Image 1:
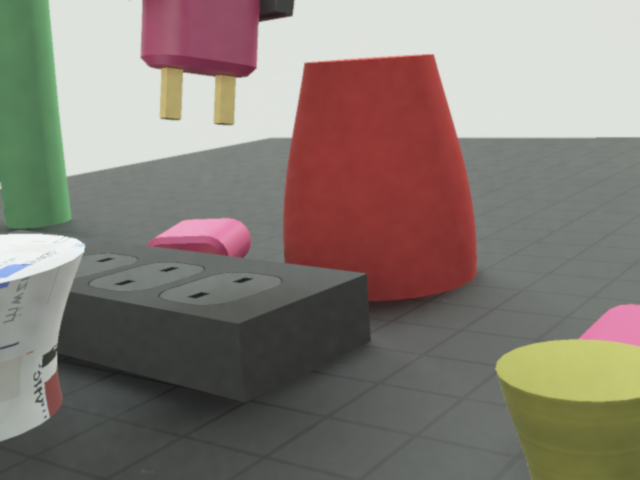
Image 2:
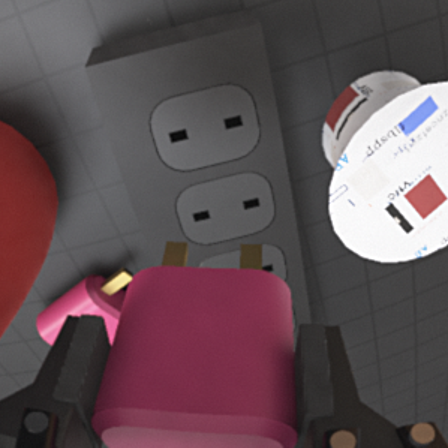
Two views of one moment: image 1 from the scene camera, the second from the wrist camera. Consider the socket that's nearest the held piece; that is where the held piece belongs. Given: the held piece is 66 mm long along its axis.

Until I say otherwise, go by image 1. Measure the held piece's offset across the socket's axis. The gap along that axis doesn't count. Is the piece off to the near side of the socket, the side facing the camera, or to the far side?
far
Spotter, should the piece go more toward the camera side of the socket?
Yes
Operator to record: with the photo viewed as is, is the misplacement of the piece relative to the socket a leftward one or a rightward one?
Leftward
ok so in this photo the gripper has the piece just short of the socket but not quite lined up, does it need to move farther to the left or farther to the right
farther to the right
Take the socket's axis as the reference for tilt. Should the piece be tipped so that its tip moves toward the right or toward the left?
Its tip should move toward the right.
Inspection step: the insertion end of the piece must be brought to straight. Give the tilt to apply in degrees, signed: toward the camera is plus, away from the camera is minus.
-8°
